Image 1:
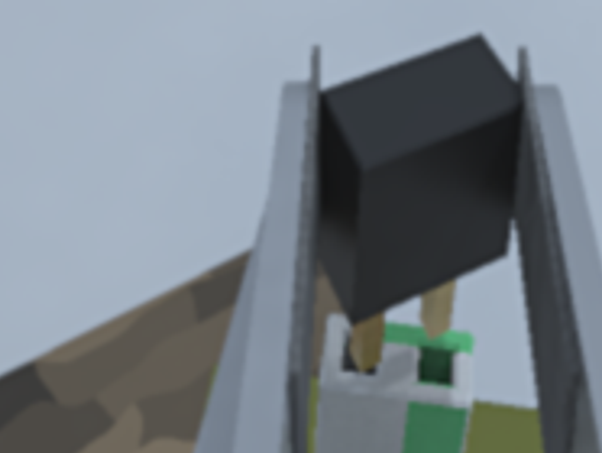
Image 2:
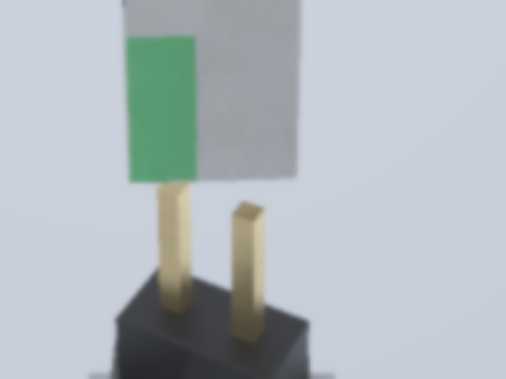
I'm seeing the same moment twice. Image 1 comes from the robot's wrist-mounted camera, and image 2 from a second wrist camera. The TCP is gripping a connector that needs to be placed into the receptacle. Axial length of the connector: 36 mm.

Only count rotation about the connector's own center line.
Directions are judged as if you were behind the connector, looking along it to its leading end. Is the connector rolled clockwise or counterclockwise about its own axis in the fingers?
counterclockwise
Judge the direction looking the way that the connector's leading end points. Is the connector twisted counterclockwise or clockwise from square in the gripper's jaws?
counterclockwise
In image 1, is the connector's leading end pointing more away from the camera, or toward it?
away
